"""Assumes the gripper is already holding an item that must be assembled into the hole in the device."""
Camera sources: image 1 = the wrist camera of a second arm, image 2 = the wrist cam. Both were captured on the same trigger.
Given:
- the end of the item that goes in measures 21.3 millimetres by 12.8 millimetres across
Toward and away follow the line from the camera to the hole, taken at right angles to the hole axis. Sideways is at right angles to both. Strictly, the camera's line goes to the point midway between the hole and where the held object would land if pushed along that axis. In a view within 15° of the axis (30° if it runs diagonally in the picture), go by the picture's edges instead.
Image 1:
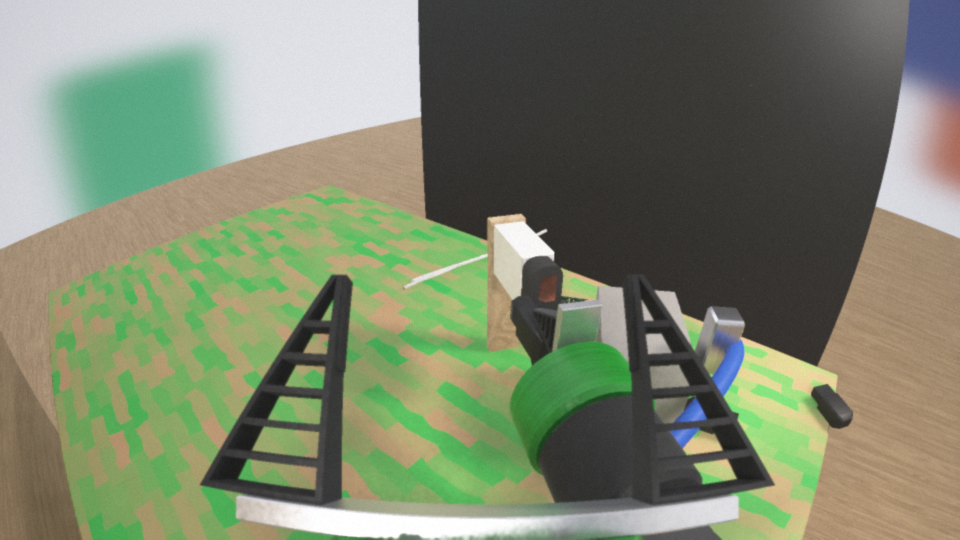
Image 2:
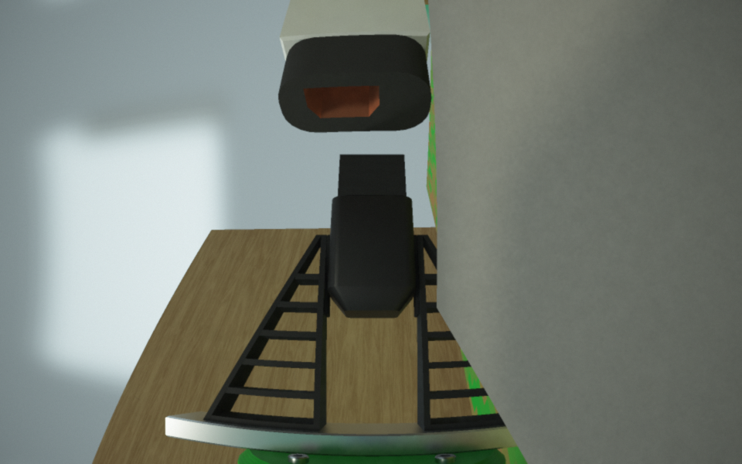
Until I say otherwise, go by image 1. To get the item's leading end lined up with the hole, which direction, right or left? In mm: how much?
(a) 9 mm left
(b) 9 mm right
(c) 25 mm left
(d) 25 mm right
d
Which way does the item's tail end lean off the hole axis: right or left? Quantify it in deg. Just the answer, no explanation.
0°
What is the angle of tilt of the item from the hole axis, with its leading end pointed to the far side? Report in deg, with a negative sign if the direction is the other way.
0
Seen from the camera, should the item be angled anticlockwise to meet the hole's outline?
Yes
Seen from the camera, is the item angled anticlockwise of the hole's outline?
No
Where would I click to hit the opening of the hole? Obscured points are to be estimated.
[547, 289]
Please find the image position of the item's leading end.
[518, 308]
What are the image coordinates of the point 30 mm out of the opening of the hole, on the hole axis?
[565, 310]
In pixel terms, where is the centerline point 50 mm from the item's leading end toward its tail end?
[546, 348]
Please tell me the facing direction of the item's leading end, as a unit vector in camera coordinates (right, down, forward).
[-0.30, -0.45, 0.84]
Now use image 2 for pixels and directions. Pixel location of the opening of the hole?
[342, 102]
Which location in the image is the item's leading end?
[372, 164]
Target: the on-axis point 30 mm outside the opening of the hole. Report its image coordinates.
[337, 187]
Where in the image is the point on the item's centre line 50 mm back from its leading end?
[371, 309]
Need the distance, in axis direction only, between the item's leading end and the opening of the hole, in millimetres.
6 mm
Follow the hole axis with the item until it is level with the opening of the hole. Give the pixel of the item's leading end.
[372, 151]
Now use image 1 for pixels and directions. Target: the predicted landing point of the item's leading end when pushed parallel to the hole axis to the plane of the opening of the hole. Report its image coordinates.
[515, 304]
